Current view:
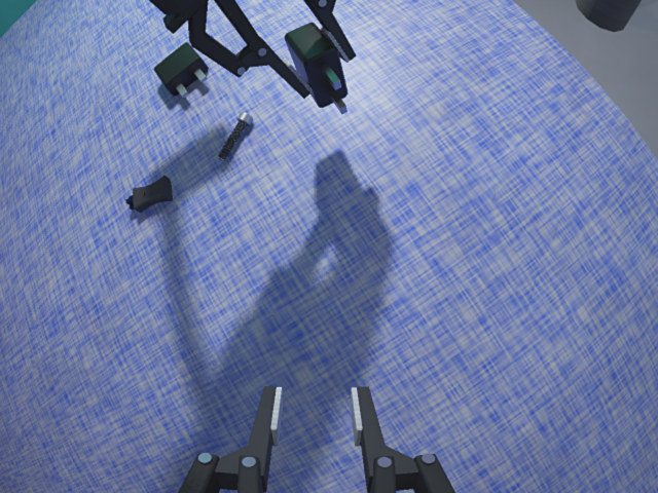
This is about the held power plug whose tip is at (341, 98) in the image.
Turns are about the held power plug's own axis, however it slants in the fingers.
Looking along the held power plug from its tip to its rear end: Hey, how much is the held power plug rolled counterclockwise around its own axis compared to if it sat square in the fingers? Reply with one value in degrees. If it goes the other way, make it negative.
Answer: -14

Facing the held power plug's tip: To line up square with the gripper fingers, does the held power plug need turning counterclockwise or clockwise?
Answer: counterclockwise
